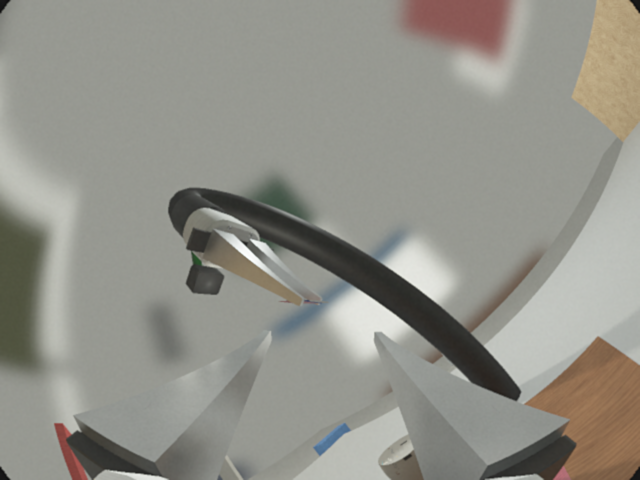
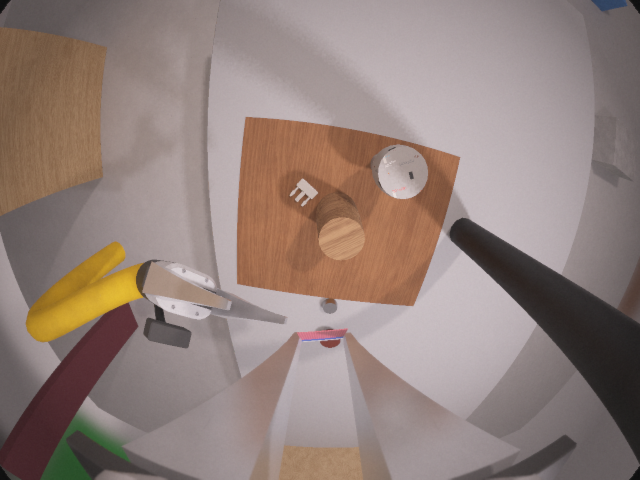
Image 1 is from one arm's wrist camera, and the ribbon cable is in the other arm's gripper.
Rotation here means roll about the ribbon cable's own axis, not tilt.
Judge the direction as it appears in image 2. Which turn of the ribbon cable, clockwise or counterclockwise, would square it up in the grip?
Clockwise
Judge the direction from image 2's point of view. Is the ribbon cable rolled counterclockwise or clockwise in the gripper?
Counterclockwise
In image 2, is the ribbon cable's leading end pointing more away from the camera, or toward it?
Away
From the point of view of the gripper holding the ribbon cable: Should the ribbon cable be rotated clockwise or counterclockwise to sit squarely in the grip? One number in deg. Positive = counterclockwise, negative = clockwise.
-5
